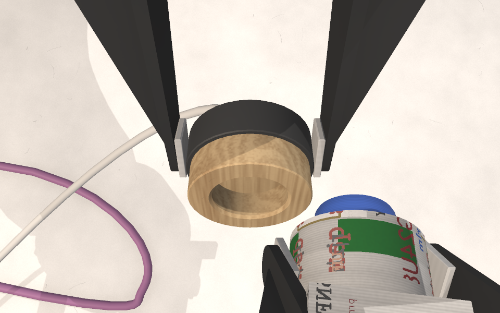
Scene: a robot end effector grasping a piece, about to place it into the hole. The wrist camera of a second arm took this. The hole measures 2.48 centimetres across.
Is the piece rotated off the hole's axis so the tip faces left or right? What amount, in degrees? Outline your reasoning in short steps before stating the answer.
Tip at (354, 214)
20 mm back along its center line: (356, 276)
If it were straight, that would be at (365, 277)
The difference has a component of 8.5 px left
At about 3.63 px/mm, that's 8.5 / 3.63 = 2.3 mm
Its back end leans asin(2.3 / 20) = 7° that way, so its tip points right
Final answer: right, 7 degrees

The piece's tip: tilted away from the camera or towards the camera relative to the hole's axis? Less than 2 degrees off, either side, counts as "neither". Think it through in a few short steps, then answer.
Tip at (354, 214)
20 mm back along its center line: (356, 276)
If it were straight, that would be at (365, 277)
The difference has a component of 1.1 px towards the camera
At about 1.29 px/mm, that's 1.1 / 1.29 = 0.9 mm
Its back end leans asin(0.9 / 20) = 3° that way, so its tip points away from the camera
Final answer: away
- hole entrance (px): (250, 199)
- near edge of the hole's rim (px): (244, 178)
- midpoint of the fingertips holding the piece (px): (347, 255)
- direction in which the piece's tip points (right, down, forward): [0.12, -0.78, 0.61]
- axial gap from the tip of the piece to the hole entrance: 6.5 mm
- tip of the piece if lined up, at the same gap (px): (250, 217)
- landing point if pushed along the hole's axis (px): (351, 196)
